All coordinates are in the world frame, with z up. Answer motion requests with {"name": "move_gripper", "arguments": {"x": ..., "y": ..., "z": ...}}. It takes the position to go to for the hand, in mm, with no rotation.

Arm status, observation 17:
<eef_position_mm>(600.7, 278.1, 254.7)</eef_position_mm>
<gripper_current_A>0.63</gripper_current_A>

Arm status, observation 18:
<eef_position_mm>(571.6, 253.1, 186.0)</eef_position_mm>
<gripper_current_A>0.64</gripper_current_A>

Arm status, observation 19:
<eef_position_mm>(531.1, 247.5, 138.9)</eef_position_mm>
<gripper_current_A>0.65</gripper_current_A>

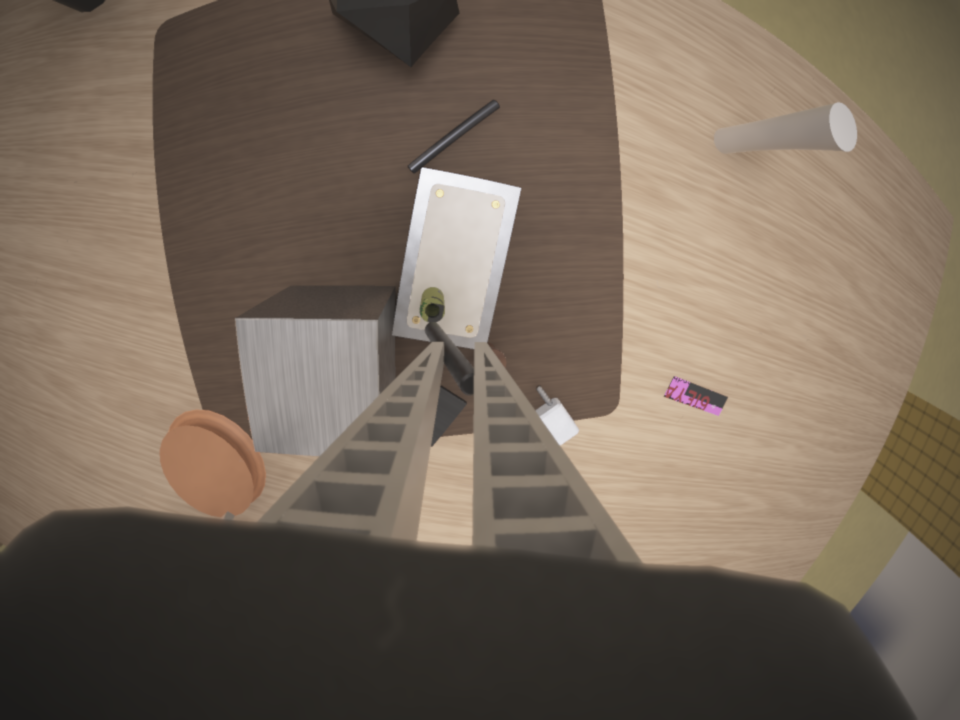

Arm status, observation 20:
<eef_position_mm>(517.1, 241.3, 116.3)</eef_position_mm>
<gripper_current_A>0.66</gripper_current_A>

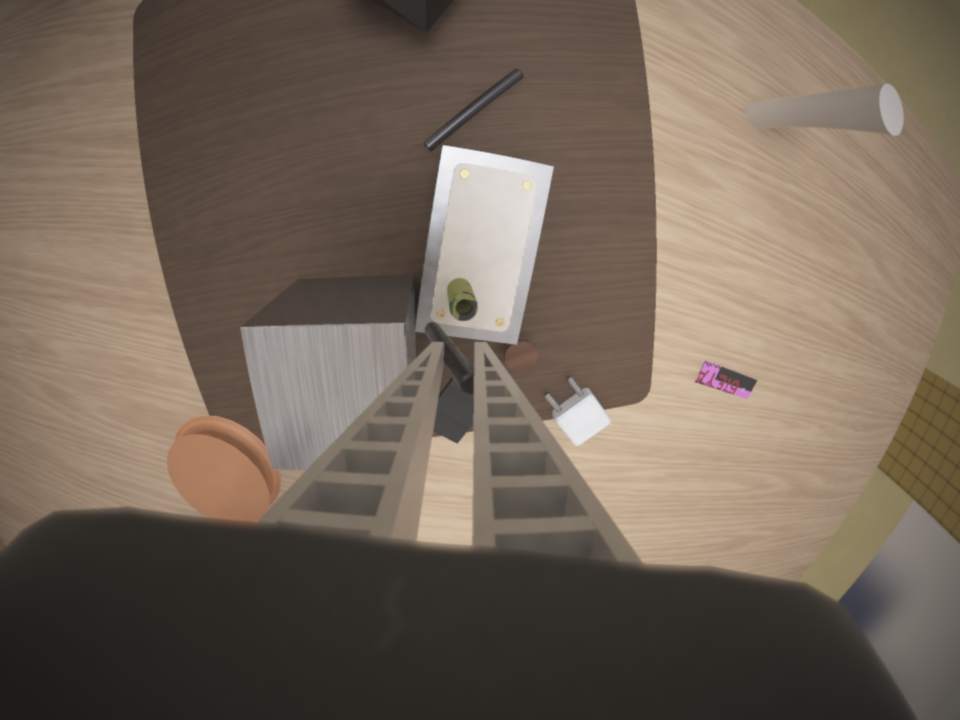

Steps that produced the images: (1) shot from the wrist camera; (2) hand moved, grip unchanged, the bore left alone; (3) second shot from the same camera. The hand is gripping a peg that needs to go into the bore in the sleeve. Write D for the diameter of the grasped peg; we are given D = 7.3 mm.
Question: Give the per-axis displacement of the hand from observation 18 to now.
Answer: (-54.5, -11.8, -69.7)
